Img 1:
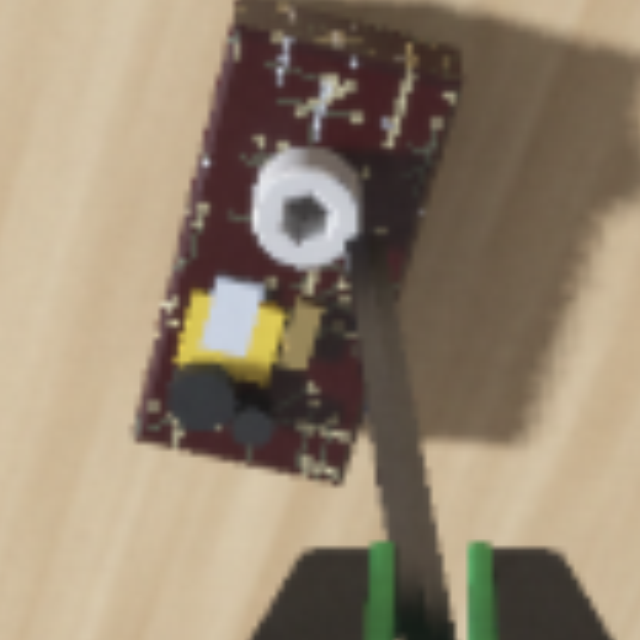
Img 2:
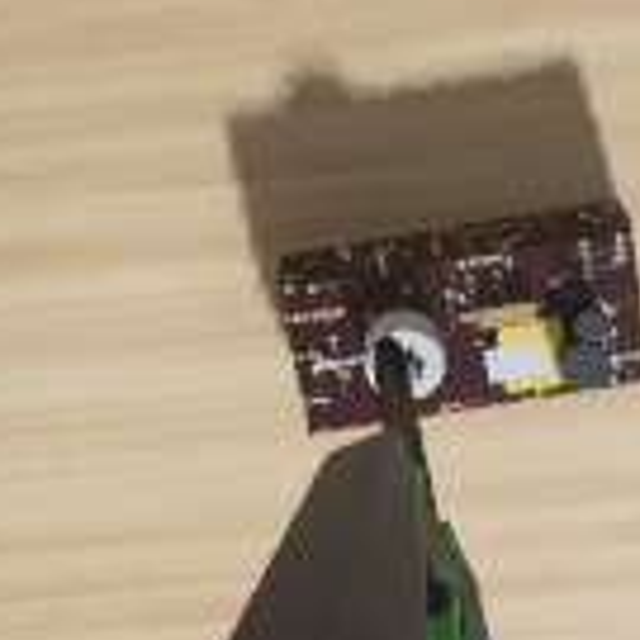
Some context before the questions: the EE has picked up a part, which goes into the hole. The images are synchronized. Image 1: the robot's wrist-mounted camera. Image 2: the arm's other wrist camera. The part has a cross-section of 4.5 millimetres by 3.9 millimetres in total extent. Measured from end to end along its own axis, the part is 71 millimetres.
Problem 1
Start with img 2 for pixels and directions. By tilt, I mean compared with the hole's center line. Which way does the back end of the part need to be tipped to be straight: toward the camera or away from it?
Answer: The back end needs to be tipped away from the camera.

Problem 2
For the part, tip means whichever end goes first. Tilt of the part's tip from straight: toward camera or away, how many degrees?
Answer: Away, 5.3°

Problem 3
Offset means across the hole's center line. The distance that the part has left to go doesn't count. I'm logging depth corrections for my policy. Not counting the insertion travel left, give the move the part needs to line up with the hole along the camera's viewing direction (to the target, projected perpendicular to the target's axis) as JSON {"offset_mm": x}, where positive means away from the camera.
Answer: {"offset_mm": 5.3}

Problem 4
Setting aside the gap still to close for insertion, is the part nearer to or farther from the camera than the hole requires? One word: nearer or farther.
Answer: nearer

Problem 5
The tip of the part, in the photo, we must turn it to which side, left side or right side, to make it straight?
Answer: right

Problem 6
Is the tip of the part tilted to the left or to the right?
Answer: The tip is tilted to the left.

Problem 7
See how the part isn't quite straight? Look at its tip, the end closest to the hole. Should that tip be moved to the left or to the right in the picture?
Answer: Right

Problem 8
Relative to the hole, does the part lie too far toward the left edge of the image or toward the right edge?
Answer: It lies too far toward the left edge.

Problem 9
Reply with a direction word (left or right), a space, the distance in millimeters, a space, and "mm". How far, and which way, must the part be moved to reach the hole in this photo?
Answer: right 2.2 mm

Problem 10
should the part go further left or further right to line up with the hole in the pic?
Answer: further right
